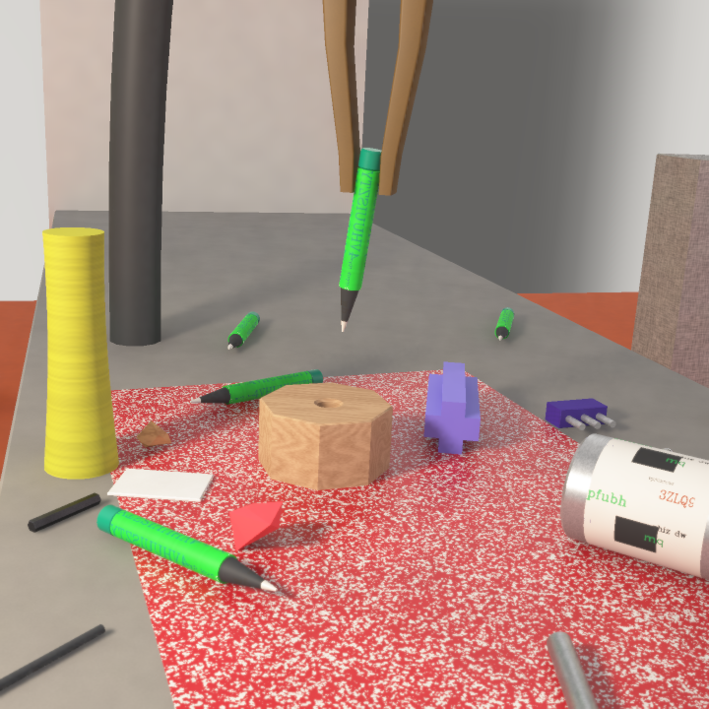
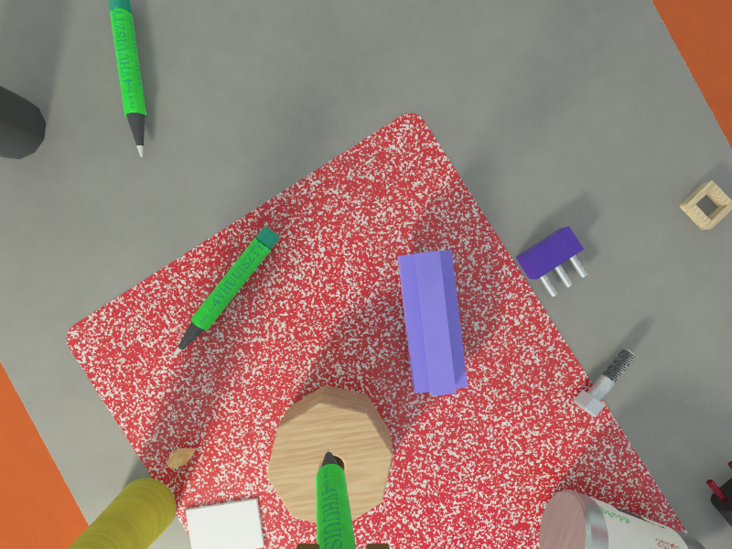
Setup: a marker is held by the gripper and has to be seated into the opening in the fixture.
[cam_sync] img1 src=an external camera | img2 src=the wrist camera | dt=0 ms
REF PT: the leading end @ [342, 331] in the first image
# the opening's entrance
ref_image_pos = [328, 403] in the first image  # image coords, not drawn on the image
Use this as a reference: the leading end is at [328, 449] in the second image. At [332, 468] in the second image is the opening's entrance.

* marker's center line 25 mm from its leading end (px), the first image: [349, 291]
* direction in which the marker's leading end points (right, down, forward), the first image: [-0.16, 0.93, 0.34]
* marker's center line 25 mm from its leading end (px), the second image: [330, 474]
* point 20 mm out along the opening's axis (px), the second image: [329, 485]
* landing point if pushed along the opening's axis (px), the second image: [333, 423]
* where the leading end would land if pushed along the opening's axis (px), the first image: [340, 389]
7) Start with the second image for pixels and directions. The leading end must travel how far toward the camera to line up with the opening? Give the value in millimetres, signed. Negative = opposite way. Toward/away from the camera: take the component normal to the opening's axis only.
-26.3
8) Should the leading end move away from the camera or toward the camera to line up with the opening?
away
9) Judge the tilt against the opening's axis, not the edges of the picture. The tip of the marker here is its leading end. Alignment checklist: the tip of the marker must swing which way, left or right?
right
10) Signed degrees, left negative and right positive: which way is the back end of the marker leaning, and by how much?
+8°
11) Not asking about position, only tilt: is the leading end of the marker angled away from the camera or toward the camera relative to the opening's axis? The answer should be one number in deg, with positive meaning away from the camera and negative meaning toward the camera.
-1
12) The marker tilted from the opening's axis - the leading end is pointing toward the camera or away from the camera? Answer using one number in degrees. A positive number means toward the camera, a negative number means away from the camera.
1
